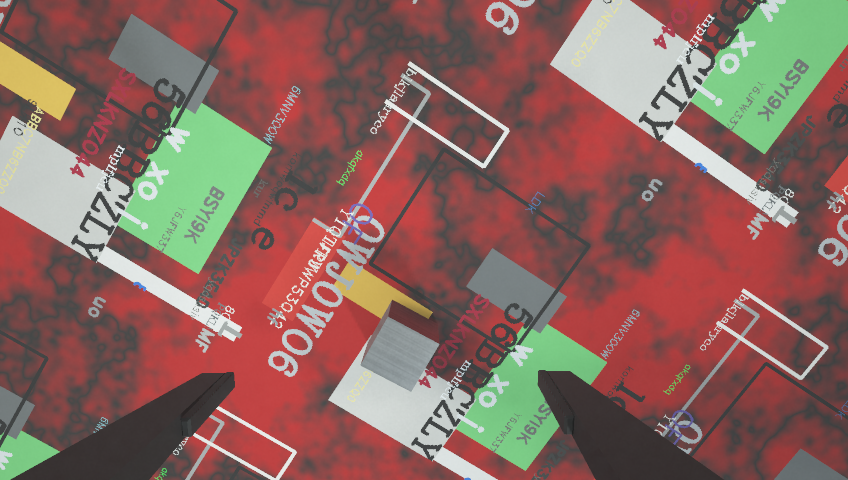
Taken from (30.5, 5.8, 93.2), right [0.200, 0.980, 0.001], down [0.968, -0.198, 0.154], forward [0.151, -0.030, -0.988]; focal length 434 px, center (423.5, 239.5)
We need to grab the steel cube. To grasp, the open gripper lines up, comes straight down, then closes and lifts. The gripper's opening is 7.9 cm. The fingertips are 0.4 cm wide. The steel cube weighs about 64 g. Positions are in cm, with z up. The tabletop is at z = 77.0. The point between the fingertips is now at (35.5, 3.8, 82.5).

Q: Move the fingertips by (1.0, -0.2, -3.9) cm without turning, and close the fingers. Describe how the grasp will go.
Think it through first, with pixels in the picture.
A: Open fingertips: (285, 352) and (508, 351)
Their height above the table: 1.6 cm
Way in: clear.
The fingers overlap it by 0.4 cm from their tips.
Width at the pads: 2.4 cm
Once gripped, the pads press on it about 20° from head-on.
Weight: about 64 g
Center of mass: (401, 343), 0.1 cm horizontally from the middle of where it's gripped
The pads can hold that.
Answer: It's held firmly, and lifts cleanly.

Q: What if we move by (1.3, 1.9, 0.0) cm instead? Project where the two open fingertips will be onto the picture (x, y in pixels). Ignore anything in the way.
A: (318, 409) and (616, 407)
